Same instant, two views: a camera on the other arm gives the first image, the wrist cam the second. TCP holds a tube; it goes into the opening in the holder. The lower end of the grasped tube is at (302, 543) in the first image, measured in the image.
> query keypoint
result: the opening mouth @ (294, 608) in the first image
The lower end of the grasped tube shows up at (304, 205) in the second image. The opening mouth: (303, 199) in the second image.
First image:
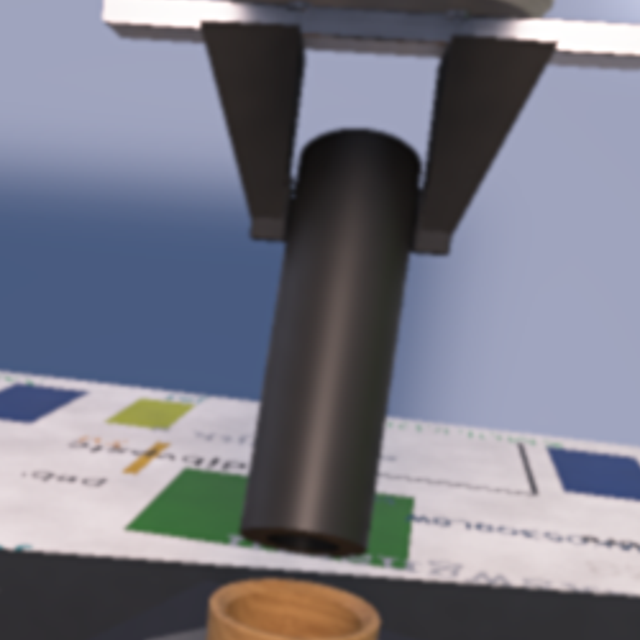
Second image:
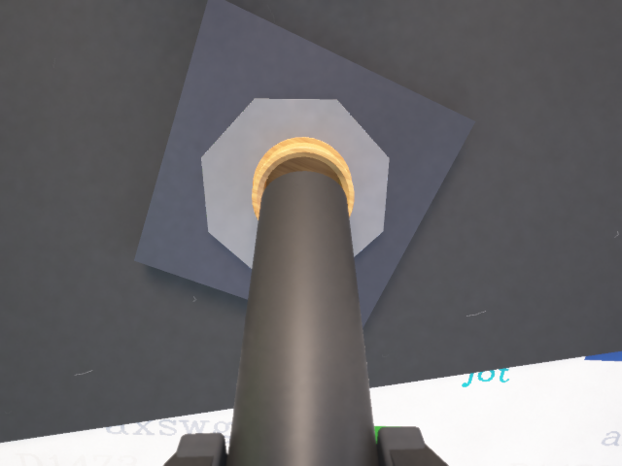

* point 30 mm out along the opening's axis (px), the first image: (309, 484)
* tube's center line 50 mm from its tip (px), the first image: (334, 334)
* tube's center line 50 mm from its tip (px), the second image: (303, 347)
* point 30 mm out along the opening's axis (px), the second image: (304, 222)
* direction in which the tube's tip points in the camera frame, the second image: [-0.01, -0.74, 0.67]
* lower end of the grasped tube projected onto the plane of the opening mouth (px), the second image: (303, 194)
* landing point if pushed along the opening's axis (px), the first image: (294, 610)
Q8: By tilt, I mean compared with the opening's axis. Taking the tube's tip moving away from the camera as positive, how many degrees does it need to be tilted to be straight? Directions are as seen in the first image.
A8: 28.4°
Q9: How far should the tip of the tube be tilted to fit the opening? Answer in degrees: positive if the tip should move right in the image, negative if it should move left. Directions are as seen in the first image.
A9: +1.5°
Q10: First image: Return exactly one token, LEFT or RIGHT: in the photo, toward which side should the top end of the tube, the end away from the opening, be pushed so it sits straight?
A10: LEFT
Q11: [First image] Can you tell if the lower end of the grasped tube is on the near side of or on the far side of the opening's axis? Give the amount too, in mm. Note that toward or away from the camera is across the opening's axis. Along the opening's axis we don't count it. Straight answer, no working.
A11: near side, 2 mm
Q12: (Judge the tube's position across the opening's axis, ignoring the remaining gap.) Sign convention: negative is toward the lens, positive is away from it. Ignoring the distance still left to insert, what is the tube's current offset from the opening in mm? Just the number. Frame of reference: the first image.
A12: -2
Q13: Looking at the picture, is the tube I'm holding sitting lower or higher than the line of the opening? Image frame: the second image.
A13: higher
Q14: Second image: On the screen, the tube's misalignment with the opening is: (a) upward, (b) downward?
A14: (a) upward
